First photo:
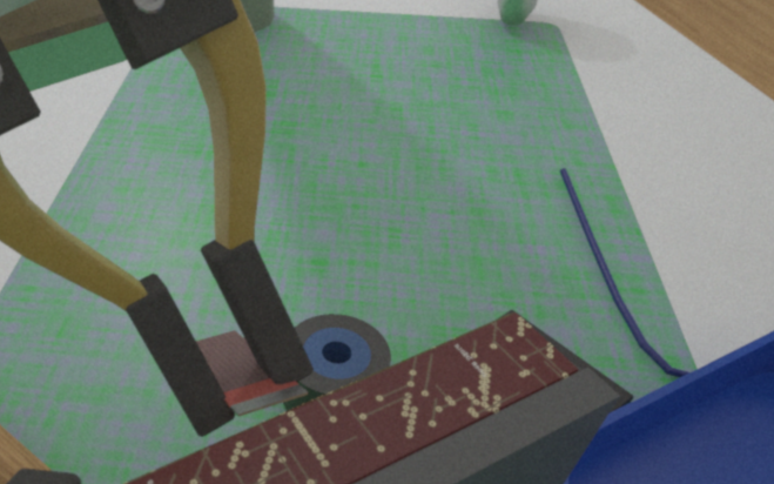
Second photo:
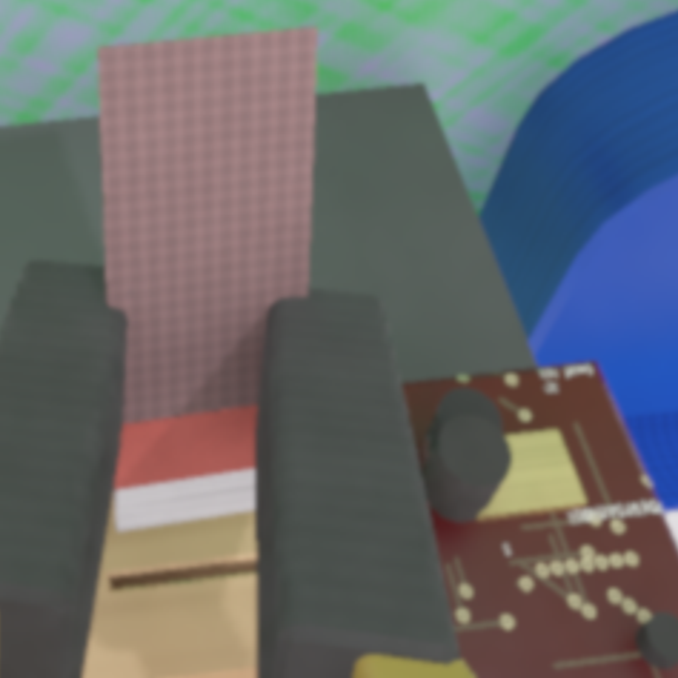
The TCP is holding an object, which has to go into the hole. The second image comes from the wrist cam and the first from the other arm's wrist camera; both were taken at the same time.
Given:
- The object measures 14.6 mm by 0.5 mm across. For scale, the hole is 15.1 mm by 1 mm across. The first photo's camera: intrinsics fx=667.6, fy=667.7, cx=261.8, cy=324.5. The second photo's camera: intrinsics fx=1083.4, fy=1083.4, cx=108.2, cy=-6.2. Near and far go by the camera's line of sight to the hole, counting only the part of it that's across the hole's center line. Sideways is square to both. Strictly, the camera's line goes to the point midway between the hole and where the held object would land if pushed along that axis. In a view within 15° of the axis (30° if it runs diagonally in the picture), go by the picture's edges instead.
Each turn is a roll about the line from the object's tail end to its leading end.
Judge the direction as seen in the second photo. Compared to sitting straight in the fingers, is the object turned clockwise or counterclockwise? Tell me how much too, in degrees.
Counterclockwise, 16.7°

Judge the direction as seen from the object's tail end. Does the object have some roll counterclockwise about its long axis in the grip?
Yes

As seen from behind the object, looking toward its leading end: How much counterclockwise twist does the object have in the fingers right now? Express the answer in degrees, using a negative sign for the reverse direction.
16.7
